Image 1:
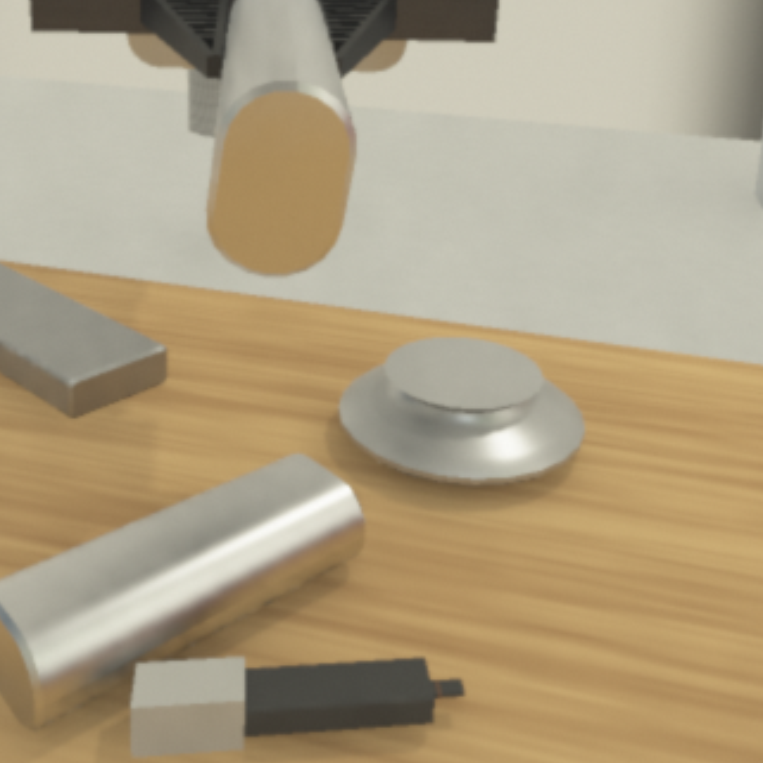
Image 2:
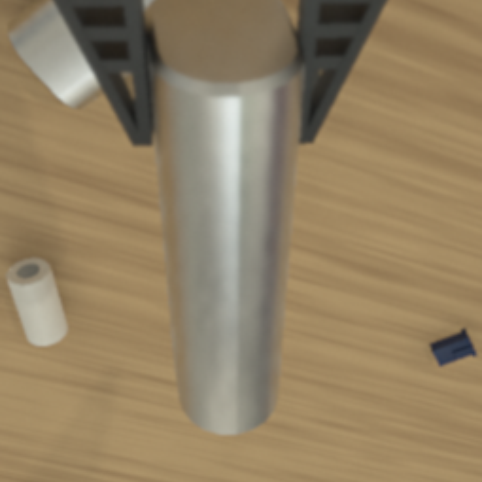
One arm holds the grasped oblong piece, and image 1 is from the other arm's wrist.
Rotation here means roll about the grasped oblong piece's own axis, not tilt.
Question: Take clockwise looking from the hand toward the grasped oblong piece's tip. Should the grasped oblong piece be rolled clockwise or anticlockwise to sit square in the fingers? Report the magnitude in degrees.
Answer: 8° clockwise
